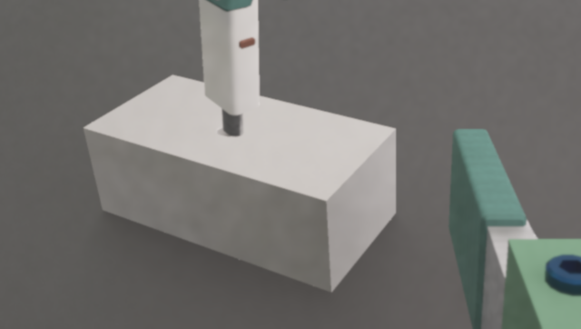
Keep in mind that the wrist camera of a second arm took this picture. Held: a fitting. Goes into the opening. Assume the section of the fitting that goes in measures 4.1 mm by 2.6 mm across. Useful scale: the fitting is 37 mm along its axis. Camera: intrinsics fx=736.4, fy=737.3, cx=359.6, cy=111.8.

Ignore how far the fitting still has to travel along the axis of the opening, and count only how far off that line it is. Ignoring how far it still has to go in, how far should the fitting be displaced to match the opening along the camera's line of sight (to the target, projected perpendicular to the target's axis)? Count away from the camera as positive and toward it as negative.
+26.4 mm
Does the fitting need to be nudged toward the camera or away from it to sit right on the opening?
Away from it
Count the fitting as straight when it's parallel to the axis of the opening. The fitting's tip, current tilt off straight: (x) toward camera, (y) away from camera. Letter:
y
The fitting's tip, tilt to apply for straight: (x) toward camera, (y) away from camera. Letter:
x
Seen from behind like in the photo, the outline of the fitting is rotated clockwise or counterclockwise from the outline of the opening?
clockwise
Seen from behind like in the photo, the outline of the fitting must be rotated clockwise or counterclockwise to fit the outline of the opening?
counterclockwise
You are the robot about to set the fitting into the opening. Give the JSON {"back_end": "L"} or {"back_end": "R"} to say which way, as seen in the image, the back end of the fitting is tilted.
{"back_end": "R"}
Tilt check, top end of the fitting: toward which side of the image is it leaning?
Right
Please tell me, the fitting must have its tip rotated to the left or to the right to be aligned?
To the right.
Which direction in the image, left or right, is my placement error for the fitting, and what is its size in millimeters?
Right, 1.0 mm
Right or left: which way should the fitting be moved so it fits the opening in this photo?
left
